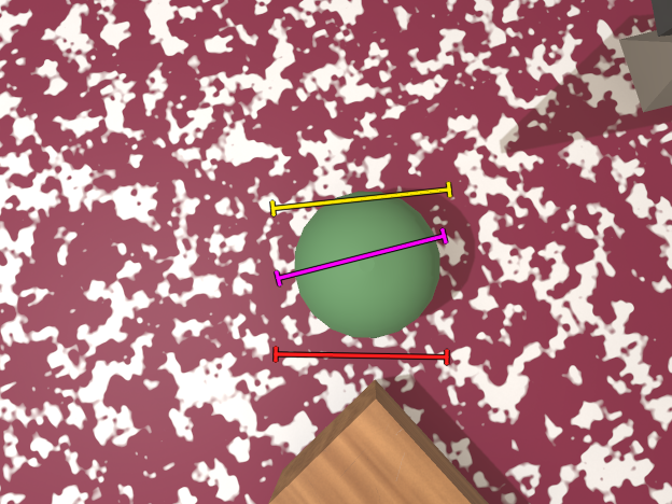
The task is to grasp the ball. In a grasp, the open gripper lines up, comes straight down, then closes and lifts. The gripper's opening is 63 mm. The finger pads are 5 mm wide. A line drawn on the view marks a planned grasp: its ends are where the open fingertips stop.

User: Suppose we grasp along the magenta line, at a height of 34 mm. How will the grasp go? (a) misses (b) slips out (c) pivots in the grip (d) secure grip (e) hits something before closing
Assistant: d
